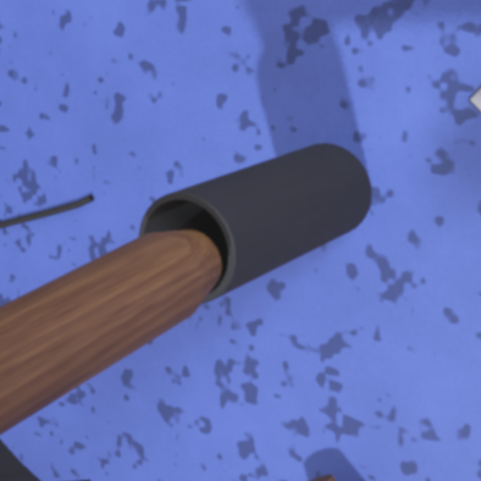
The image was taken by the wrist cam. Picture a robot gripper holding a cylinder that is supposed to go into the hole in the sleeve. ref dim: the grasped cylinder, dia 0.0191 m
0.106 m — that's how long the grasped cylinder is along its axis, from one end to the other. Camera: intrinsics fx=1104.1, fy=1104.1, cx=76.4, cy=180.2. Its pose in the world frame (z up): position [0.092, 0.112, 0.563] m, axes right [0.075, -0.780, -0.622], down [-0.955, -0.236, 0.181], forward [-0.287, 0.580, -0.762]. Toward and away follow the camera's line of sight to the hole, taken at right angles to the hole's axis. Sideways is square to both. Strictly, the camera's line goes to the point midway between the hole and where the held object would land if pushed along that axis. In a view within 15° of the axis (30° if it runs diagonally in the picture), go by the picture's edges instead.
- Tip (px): x=195, y=259
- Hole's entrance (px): x=184, y=249
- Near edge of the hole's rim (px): x=223, y=232
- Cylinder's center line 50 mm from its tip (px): x=35, y=348
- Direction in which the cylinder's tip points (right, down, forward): [0.64, -0.26, 0.72]
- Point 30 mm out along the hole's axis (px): x=99, y=284
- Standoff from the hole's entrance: 1.9 mm
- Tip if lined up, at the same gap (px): x=179, y=251
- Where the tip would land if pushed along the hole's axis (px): x=199, y=257
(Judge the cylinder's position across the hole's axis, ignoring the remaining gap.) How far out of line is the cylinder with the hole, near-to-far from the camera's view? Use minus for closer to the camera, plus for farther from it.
-2.7 mm
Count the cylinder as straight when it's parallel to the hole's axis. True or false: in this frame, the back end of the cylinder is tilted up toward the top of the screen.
False
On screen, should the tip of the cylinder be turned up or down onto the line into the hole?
down
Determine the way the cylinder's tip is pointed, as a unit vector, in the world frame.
[0.09, -0.02, -1.00]
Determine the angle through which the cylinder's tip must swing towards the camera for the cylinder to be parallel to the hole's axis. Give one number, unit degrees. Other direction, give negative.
-4
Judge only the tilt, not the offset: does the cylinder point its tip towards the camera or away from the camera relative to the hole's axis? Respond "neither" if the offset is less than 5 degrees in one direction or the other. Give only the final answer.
neither
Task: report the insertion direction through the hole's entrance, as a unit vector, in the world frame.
[0.00, 0.00, -1.00]
